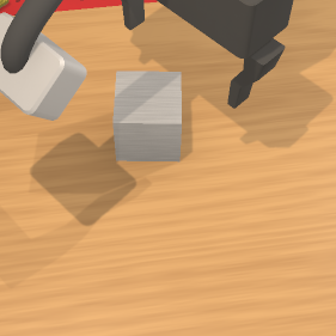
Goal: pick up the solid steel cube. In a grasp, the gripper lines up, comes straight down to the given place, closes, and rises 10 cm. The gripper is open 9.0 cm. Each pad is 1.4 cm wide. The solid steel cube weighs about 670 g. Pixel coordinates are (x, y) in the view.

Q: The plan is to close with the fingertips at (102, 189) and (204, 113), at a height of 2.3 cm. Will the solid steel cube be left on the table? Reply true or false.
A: true
